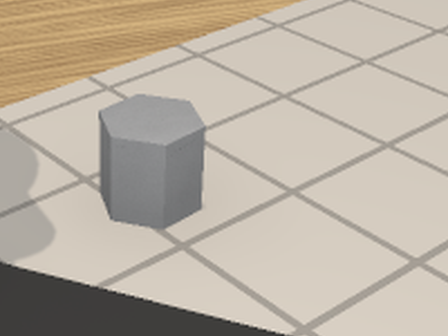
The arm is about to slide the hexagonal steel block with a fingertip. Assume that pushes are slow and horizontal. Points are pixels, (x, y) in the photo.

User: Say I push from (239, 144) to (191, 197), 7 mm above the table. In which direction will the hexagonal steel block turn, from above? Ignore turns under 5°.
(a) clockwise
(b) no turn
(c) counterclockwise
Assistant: a
